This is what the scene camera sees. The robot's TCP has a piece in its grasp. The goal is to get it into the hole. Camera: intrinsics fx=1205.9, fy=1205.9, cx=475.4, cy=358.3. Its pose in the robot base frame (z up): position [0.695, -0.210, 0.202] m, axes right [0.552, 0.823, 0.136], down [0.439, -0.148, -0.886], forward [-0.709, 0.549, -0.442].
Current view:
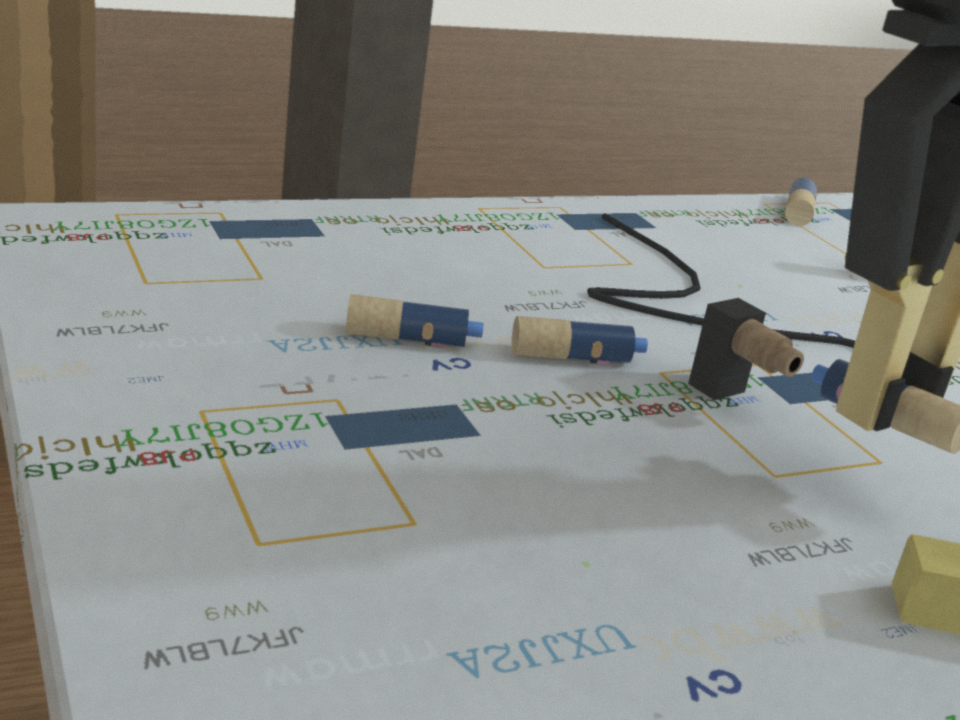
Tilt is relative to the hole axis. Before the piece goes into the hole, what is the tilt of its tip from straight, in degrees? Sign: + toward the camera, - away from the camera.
+8°
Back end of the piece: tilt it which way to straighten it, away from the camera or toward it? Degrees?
Toward the camera, 8°
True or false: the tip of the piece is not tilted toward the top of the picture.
True
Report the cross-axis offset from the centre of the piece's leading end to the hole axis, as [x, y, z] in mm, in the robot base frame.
[-0.5, 12.5, -8.0]
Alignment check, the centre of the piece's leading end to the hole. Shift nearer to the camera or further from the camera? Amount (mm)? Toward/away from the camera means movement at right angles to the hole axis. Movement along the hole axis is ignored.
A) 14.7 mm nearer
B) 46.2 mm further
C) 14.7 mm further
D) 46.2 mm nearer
C
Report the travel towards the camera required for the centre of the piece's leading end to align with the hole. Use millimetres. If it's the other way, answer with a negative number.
-14.7
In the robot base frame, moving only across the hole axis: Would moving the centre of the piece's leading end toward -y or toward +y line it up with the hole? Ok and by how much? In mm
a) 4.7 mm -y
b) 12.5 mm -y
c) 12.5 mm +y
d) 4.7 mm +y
c
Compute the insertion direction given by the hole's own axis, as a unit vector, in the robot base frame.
[-1.00, -0.04, 0.00]
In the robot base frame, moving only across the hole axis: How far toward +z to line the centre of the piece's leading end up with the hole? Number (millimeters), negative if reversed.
-8.0
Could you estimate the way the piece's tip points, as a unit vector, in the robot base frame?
[-0.98, -0.21, -0.05]
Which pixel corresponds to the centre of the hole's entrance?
(794, 364)
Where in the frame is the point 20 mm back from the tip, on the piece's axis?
(869, 394)
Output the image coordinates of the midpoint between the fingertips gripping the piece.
(887, 411)
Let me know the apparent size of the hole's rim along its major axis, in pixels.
18
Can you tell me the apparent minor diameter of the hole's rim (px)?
9
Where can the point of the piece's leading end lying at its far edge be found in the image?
(818, 373)
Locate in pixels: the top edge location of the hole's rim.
(799, 357)
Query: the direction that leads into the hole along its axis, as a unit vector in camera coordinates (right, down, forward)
[-0.58, -0.43, 0.69]
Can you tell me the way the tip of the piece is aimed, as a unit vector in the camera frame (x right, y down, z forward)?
[-0.72, -0.36, 0.60]
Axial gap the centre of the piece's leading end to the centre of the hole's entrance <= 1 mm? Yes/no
No
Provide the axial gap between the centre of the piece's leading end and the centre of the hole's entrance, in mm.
17.1
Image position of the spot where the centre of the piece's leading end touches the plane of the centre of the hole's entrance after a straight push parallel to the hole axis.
(777, 350)
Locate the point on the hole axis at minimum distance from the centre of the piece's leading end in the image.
(832, 386)
